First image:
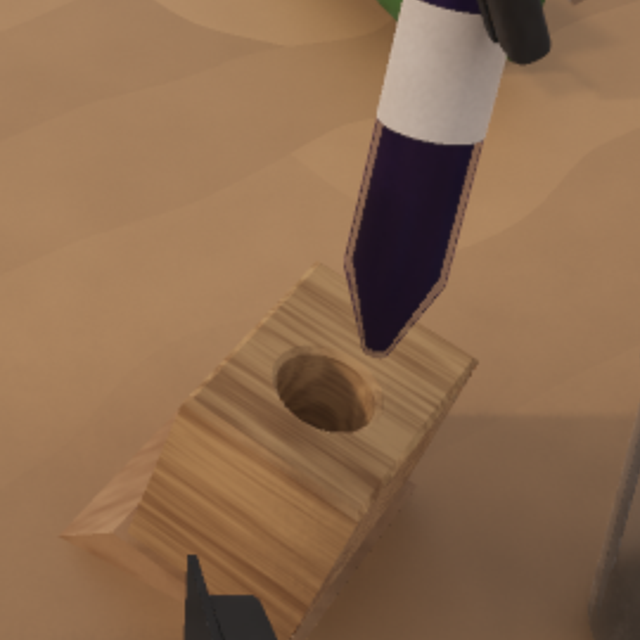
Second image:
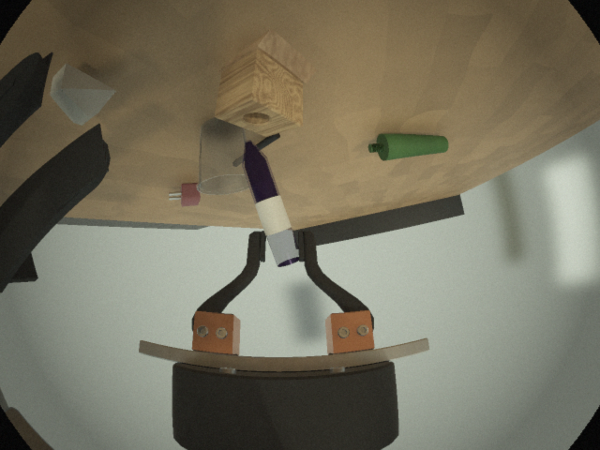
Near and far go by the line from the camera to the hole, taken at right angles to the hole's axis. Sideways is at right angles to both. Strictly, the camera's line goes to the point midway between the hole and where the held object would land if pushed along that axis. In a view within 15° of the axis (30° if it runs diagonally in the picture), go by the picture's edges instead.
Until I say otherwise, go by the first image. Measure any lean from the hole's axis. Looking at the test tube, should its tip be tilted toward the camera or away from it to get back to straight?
away
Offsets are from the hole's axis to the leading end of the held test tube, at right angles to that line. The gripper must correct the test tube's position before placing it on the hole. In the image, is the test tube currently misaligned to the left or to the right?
To the right
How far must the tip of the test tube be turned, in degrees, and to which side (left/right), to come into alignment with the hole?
12 degrees, left
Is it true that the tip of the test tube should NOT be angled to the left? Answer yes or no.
no
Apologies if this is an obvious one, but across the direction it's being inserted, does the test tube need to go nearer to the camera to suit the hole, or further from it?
further
